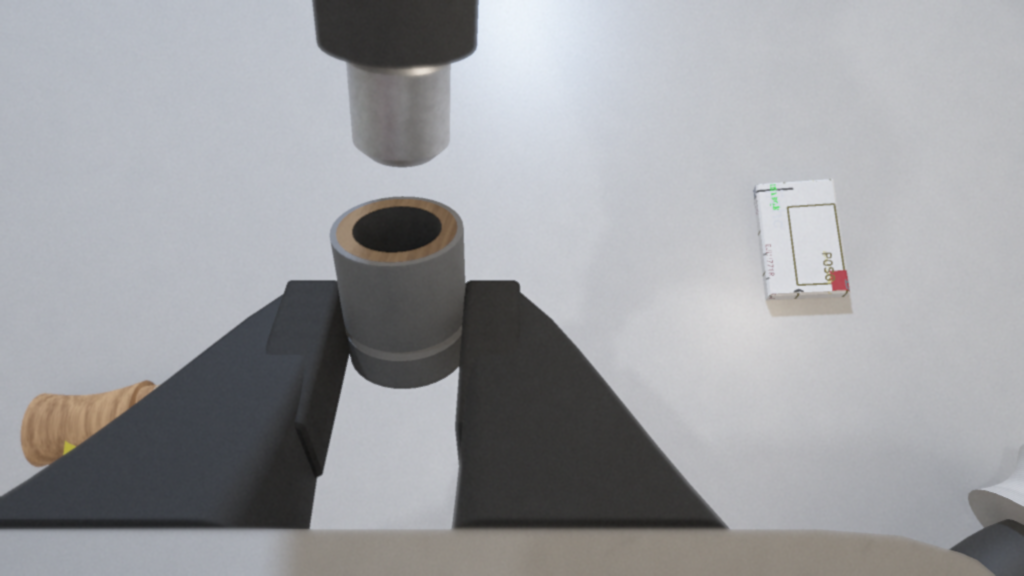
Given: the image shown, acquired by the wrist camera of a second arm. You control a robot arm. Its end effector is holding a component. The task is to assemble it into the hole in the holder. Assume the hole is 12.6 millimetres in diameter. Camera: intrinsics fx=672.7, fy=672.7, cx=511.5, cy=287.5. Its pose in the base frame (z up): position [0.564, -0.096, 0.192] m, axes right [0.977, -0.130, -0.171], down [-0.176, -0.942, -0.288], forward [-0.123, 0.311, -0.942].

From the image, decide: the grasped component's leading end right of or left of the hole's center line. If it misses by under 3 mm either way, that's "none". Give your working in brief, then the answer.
Leading end at (402, 152), hole at (397, 228)
Gap along the axis ≈ 12.1 mm
Pushed straight in, it lands at (409, 232)
Its miss has a component of 11.4 px right
Scale that way ≈ 7.22 px/mm
Offset = 11.4 / 7.22 = 1.6 mm
Final answer: none

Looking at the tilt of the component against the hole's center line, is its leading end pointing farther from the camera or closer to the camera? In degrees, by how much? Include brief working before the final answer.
If it were straight, the component would be seen about 65° from end-on
It's seen about 64° from end-on
Its rear end leans 65 - 64 = 1° closer to the camera, so its leading end points farther from the camera
Final answer: farther, 1°

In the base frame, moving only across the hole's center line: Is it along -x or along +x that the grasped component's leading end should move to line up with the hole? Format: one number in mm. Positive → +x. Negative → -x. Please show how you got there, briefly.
Move right ≈ -1.6 mm, along [0.96, 0.01, -0.28]
Move farther from the camera ≈ 1.2 mm, along [-0.17, 0.82, -0.54]
x: -1.6 × 0.96 + 1.2 × -0.17 = -1.7 mm
Final answer: -1.7

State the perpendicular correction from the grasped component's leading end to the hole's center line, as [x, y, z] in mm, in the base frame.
[-1.7, 1.0, -0.2]

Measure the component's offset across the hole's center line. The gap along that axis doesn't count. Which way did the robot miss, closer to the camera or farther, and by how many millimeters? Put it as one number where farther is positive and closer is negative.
-1.2 mm

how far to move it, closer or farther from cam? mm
farther, 1.2 mm

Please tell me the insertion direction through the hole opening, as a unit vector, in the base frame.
[-0.23, -0.57, -0.79]

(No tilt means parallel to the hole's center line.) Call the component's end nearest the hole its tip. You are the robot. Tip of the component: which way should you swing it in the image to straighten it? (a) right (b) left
a

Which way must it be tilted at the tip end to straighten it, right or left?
right

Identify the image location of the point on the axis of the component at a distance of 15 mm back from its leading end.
(397, 32)

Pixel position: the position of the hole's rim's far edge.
(395, 206)

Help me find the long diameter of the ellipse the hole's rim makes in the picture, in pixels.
90 px

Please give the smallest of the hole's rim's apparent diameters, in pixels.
46 px

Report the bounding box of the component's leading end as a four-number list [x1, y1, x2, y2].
[368, 138, 435, 167]

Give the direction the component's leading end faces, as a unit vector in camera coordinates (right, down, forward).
[-0.07, 0.80, 0.60]

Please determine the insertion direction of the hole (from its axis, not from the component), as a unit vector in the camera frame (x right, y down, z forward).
[-0.02, 0.80, 0.60]

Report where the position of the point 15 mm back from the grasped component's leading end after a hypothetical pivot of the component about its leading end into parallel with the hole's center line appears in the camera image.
(391, 32)
